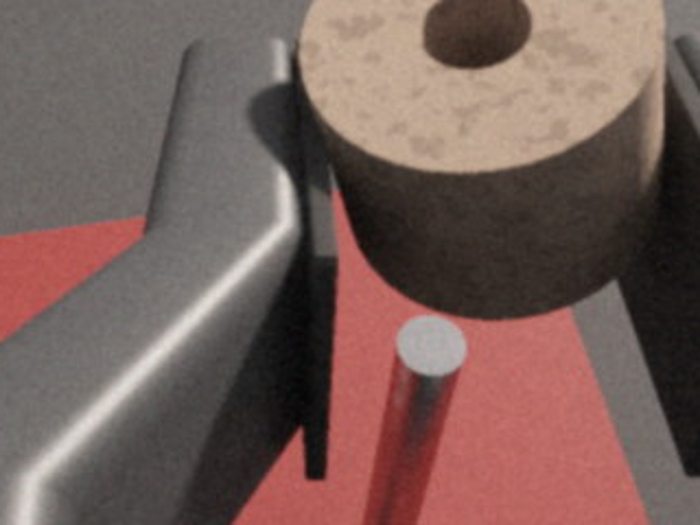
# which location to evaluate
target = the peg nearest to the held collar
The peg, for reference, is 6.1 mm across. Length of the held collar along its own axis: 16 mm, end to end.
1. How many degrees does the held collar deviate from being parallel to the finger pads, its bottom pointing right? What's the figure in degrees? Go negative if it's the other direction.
14
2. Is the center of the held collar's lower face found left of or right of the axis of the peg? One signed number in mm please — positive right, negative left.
2.1
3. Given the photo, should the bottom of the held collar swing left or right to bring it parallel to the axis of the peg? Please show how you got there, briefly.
Bottom at (499, 190)
10 mm back along its center line: (485, 95)
If it were straight, that would be at (525, 93)
The difference has a component of 38.1 px left
At about 16.7 px/mm, that's 38.1 / 16.7 = 2.3 mm
Its back end leans asin(2.3 / 10) = 13° that way, so its bottom points right
=> left
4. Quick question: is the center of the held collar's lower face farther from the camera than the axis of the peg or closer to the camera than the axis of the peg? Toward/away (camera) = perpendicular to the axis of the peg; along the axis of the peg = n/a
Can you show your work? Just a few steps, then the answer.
Bottom at (499, 190), peg at (431, 345)
Gap along the axis ≈ 30.5 mm
Pushed straight on, it lands at (442, 400)
Its miss has a component of 50.1 px closer to the camera
Scale that way ≈ 10.04 px/mm
Offset = 50.1 / 10.04 = 5.0 mm
=> closer
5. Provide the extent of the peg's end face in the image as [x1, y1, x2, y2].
[397, 315, 465, 375]
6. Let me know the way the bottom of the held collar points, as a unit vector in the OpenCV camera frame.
[0.25, 0.58, 0.78]
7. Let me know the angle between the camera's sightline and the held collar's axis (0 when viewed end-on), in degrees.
36°
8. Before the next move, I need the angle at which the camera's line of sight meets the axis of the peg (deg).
31°
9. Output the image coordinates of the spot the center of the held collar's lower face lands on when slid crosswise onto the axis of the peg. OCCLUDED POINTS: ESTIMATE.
(482, 127)
